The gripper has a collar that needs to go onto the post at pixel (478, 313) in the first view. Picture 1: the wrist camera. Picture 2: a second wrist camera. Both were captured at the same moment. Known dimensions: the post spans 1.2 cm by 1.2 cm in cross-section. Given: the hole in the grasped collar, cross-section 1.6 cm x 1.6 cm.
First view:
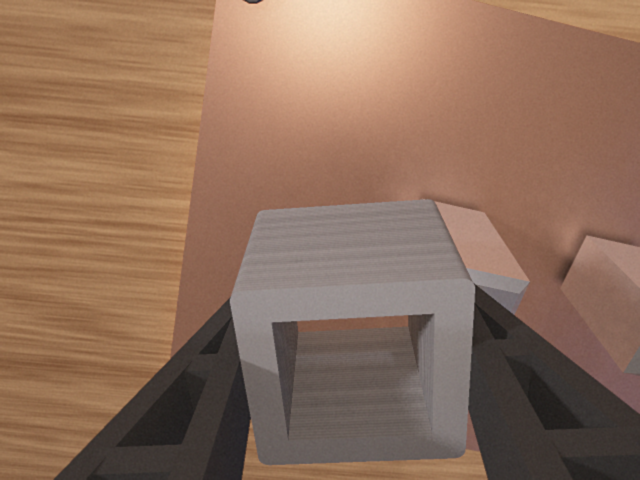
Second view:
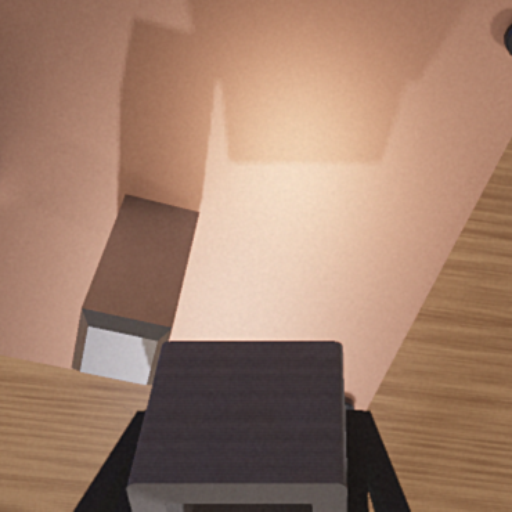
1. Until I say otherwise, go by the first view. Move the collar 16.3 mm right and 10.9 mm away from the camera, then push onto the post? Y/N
No. Roll the collar 17° clockwise, as seen from its tail end. Then make that move, and guide it straight on.
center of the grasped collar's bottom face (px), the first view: x=350, y=281
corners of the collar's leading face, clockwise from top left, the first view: x=255, y=209, x=436, y=197, x=433, y=345, x=276, y=353
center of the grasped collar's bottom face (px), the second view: x=257, y=399
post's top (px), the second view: x=118, y=356
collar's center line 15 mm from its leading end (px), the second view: x=247, y=499
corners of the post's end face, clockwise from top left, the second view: x=88, y=326, x=157, y=341, x=146, y=384, x=80, y=371
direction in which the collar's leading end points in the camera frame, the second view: [0.00, -0.57, 0.82]
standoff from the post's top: 1.2 mm
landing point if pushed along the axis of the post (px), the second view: x=257, y=392
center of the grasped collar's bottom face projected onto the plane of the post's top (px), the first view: x=349, y=277
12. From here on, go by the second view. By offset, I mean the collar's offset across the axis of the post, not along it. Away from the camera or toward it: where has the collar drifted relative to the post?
Away from it
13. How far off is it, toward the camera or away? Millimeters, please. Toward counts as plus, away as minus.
-2.7 mm
